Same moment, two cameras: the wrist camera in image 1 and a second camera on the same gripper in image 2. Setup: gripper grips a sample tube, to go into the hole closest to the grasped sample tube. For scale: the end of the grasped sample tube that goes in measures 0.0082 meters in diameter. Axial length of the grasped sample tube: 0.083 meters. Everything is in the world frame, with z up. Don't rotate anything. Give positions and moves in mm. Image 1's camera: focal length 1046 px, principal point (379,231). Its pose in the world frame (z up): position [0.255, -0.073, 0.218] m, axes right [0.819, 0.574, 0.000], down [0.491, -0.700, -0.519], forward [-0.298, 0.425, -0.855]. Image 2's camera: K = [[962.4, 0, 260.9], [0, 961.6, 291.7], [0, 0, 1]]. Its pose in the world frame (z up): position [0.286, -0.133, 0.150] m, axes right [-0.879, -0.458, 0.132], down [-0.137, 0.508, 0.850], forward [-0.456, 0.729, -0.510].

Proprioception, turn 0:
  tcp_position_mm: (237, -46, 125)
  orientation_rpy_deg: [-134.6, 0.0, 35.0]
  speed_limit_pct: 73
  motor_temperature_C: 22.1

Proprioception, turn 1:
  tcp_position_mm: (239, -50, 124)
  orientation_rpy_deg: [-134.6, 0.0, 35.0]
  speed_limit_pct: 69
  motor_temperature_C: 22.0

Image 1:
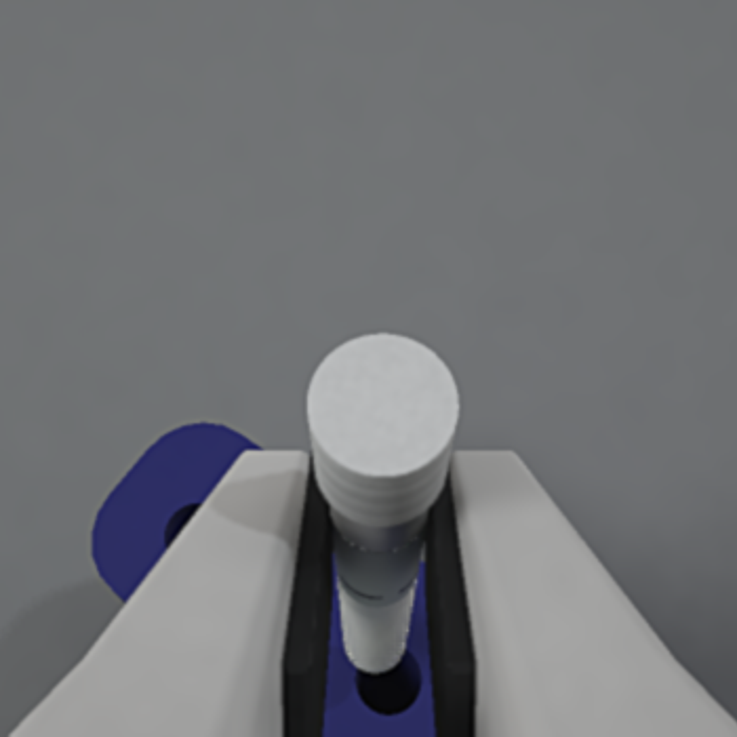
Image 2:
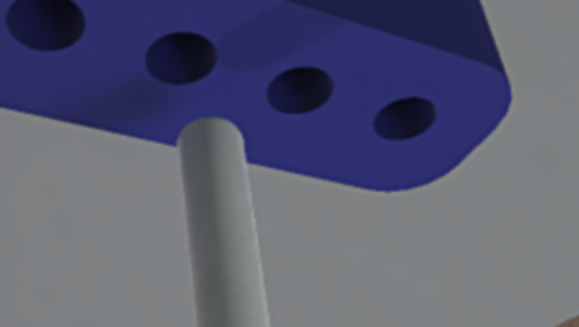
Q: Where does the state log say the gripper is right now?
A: (239, -50, 124)

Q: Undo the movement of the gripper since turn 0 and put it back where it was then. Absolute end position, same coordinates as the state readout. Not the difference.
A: (237, -46, 125)
